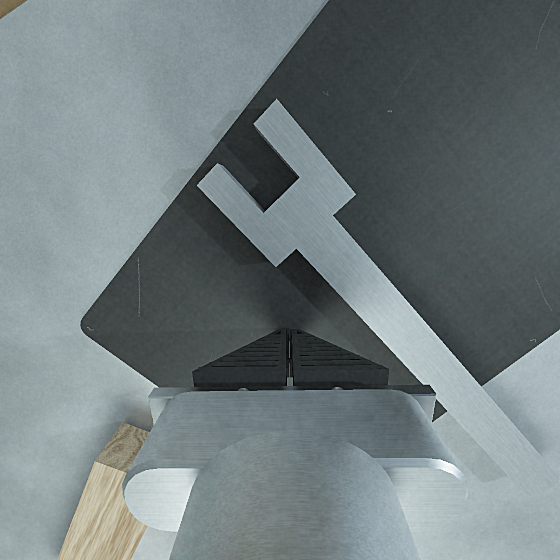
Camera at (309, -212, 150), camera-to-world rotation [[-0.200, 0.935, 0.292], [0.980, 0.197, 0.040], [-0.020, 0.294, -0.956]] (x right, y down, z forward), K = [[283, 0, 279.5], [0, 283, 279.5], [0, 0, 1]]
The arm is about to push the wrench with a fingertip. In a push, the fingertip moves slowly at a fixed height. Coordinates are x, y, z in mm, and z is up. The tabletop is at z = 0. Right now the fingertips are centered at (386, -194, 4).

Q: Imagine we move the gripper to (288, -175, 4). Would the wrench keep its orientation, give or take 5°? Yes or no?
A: No

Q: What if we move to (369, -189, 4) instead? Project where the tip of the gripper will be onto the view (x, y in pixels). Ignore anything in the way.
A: (304, 312)
